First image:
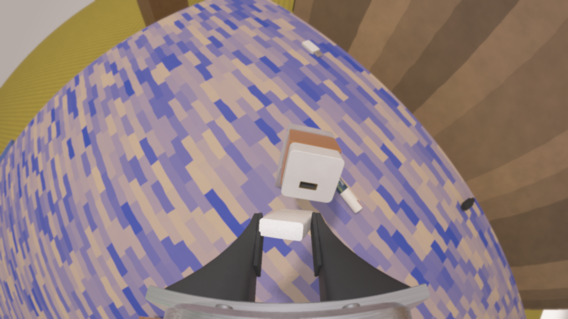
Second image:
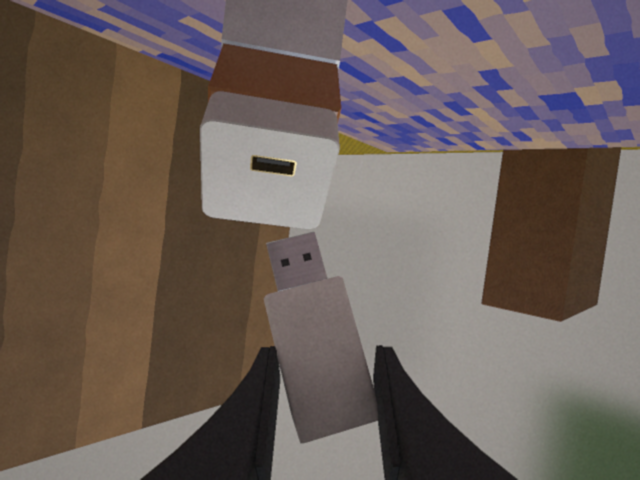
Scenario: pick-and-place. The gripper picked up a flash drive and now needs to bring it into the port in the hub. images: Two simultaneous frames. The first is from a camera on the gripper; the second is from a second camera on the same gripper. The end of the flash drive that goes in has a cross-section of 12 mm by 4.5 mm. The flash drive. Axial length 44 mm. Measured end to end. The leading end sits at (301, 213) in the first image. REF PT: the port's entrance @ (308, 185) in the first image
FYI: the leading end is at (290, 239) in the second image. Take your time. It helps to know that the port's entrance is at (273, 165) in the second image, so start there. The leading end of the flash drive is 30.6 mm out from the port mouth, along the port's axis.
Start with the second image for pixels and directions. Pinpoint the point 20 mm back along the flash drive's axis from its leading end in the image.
(311, 320)
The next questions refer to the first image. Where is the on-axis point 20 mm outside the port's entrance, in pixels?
(310, 202)
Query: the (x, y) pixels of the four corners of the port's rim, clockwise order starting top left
(300, 181), (317, 184), (315, 190), (299, 187)
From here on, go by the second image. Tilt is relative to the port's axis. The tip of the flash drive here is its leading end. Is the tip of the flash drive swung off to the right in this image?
No.
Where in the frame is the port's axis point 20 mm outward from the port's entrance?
(268, 212)
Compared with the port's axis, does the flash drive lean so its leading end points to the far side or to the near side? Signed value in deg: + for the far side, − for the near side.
-28
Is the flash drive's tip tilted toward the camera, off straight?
Yes.
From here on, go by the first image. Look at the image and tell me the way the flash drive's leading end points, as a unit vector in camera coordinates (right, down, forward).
[0.27, 0.10, 0.96]
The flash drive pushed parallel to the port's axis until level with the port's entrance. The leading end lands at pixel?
(299, 187)
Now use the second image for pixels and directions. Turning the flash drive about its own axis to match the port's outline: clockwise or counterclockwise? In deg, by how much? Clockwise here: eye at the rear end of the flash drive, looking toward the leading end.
12° clockwise
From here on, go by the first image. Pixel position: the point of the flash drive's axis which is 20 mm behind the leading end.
(294, 219)
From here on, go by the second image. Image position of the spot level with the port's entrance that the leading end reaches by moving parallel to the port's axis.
(294, 162)
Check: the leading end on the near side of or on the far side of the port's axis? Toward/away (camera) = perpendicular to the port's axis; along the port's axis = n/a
near side
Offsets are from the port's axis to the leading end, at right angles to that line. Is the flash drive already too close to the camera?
Yes
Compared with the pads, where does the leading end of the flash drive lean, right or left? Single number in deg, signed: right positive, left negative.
-15
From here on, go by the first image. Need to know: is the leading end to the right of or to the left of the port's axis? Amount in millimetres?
6.3 mm left
